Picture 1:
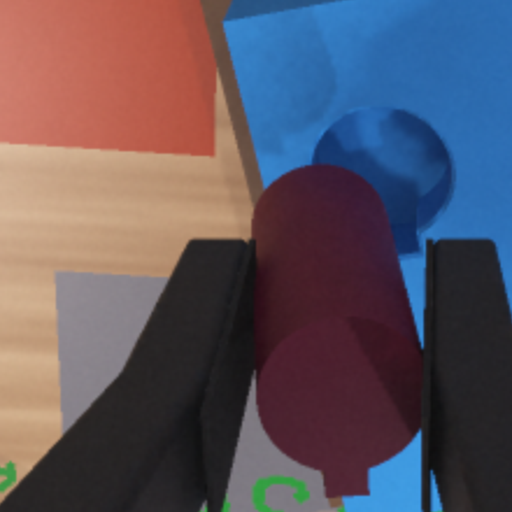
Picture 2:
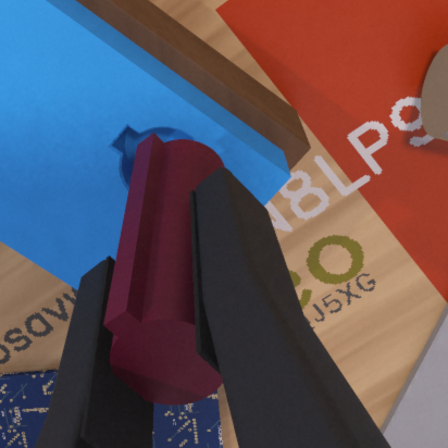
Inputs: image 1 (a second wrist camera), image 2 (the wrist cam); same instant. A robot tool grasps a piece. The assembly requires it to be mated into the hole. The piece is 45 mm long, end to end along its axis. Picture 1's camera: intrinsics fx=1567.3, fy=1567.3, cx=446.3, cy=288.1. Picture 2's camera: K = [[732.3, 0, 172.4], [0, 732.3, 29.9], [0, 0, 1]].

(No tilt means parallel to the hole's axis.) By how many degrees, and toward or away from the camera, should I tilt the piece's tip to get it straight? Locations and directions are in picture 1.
3.9 degrees, toward the camera.

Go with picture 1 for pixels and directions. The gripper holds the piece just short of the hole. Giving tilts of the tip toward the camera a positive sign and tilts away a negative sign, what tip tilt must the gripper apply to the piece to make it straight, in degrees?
+3.9°

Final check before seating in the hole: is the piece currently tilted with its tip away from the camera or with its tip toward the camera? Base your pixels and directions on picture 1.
It is tilted with its tip 3.9° away from the camera.

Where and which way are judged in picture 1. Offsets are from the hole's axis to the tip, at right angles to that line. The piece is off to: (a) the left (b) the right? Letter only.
a

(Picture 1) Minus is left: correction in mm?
6.7 mm

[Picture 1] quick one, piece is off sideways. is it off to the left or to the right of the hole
to the left

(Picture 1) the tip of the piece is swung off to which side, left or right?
left

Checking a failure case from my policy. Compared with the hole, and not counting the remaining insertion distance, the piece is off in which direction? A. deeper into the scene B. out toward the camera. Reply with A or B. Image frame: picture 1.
A

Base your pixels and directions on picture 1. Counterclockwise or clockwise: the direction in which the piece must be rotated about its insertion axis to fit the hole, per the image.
counterclockwise

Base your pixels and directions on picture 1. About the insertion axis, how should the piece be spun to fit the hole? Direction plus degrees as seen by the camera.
CCW 10.3°
